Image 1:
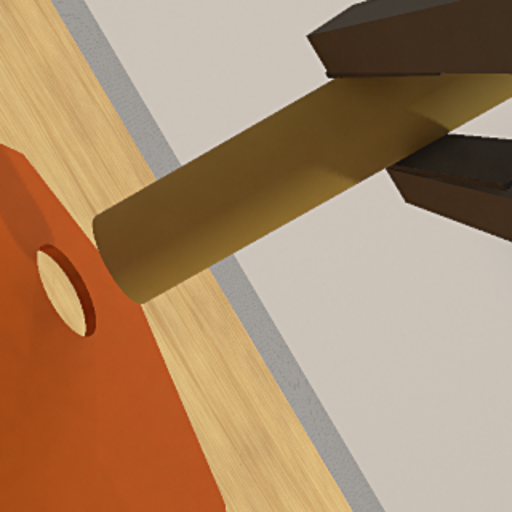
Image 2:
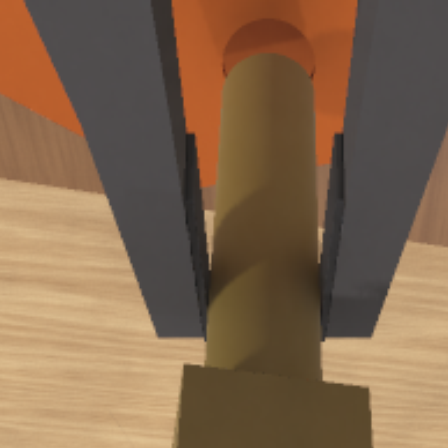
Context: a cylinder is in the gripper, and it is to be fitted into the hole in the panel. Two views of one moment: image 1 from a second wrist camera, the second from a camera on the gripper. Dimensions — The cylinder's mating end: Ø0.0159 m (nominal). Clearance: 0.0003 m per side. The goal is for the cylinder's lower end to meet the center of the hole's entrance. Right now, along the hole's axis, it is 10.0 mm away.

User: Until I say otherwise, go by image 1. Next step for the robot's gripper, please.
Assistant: It's lined up and straight, so guide it straight in.
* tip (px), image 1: [120, 259]
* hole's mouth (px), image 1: [67, 289]
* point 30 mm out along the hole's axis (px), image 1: [229, 198]
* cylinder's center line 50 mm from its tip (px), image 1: [397, 101]
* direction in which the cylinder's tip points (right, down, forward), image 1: [-0.86, 0.50, 0.09]
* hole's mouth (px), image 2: [268, 65]
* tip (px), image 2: [268, 98]
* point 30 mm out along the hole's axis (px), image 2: [265, 171]
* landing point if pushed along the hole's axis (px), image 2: [269, 65]
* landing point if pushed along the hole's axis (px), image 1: [67, 289]
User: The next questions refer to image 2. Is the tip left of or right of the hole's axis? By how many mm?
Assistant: right, 0.1 mm
